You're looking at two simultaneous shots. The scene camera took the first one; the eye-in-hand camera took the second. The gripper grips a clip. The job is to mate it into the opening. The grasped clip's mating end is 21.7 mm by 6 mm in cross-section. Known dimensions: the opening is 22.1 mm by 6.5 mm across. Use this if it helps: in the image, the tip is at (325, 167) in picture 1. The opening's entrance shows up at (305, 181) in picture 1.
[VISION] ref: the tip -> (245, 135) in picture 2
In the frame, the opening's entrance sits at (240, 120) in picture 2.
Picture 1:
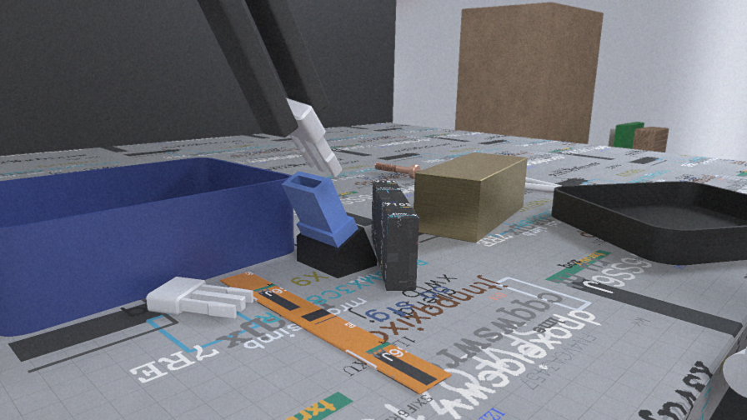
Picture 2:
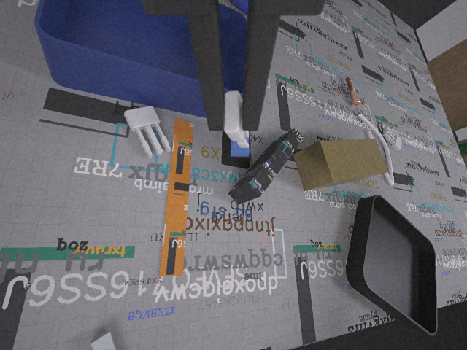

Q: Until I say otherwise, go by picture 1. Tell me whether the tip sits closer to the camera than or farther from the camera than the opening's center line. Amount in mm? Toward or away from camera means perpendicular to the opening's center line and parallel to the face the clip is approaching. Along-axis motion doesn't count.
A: Closer, 15.6 mm
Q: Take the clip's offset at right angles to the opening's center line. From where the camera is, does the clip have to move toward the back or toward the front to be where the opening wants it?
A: back
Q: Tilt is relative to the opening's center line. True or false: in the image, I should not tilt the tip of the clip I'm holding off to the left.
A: False
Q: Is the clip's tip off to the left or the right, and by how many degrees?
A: The right, 6°
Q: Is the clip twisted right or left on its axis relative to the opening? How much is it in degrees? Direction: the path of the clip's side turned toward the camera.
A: Left, 2°
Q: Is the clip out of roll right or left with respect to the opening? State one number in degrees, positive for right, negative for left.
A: -2
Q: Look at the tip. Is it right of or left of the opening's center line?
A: Right
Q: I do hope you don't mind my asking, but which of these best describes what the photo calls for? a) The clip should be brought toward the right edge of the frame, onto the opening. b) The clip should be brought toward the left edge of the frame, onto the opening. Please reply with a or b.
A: b
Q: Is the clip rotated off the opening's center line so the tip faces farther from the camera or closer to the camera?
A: Farther
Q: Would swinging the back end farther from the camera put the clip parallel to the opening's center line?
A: Yes
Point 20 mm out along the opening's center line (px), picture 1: (291, 150)
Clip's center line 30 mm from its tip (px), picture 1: (300, 127)
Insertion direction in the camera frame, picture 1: [0.32, 0.78, 0.53]
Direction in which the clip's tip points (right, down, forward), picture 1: [0.34, 0.58, 0.74]
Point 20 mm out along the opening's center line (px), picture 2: (241, 106)
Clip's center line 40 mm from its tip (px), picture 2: (233, 113)
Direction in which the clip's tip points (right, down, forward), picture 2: [0.23, 0.16, 0.96]
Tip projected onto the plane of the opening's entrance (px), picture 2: (244, 142)
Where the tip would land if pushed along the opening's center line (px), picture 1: (332, 184)
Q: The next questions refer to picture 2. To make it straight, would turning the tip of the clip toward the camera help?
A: Yes
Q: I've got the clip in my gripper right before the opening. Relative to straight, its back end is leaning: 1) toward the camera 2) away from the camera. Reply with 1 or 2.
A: 1
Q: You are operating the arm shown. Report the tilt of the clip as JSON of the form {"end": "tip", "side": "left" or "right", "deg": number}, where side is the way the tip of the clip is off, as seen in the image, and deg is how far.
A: {"end": "tip", "side": "right", "deg": 12}
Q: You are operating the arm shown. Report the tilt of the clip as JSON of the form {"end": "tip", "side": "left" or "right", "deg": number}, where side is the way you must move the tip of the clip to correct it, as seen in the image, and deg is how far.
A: {"end": "tip", "side": "left", "deg": 12}
